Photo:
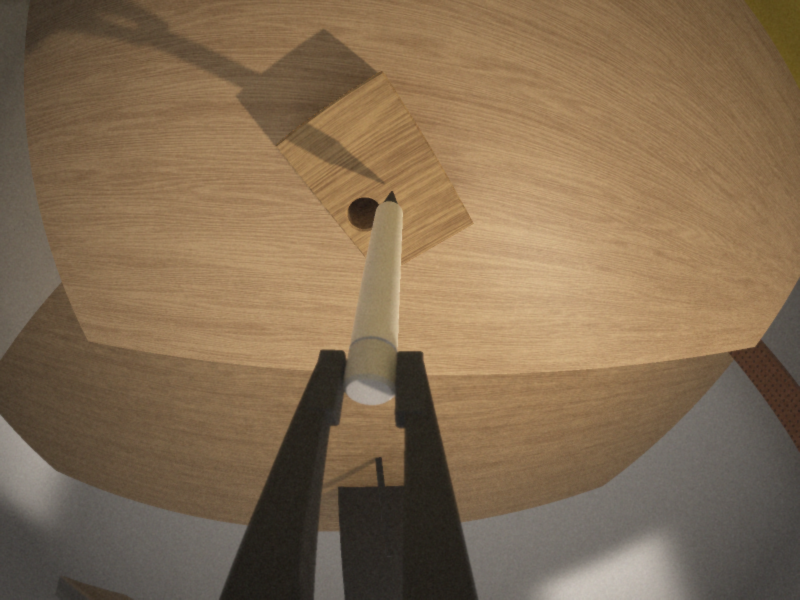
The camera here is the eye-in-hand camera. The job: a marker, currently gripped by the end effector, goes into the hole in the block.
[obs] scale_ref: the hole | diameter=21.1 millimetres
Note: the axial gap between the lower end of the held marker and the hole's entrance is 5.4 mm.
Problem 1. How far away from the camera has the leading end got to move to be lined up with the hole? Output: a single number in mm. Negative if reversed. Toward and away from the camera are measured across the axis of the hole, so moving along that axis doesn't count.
13.5
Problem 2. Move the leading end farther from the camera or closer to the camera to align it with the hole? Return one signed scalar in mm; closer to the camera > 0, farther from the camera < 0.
-13.5
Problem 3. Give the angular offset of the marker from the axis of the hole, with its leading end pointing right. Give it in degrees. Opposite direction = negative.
8
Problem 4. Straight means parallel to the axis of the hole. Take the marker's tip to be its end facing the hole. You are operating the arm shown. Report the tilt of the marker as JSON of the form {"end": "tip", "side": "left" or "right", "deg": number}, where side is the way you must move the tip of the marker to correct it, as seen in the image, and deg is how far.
{"end": "tip", "side": "left", "deg": 8}
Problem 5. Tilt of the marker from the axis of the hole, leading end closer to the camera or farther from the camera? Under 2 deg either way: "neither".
neither
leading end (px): (392, 191)
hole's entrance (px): (364, 214)
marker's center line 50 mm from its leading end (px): (386, 232)
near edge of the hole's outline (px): (361, 198)
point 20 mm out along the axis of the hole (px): (365, 228)
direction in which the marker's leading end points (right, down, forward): [0.00, -0.61, 0.79]
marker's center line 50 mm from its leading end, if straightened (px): (402, 229)
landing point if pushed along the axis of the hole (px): (391, 188)
